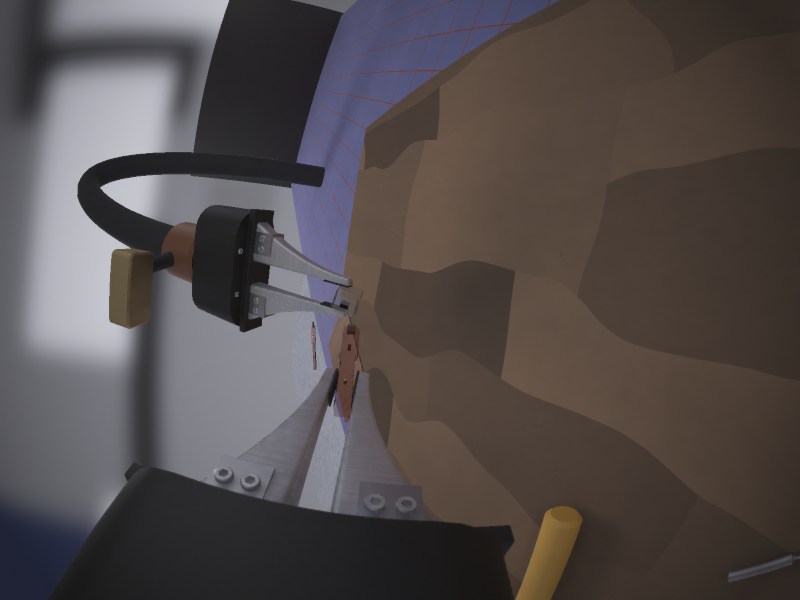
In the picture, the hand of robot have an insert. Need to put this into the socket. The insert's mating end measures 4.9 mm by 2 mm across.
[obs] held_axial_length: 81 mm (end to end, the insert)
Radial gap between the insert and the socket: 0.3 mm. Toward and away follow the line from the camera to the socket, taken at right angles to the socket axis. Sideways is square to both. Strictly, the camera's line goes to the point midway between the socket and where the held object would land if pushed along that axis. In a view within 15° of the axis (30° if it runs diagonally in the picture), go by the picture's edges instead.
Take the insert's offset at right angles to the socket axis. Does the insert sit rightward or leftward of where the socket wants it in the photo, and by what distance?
Rightward, 9.3 mm
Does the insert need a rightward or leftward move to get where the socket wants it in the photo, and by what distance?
Leftward, 9.3 mm
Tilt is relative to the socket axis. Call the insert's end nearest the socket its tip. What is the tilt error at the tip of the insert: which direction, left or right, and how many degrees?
Left, 5.2°
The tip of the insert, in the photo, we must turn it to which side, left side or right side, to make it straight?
right
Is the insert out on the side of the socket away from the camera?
Yes
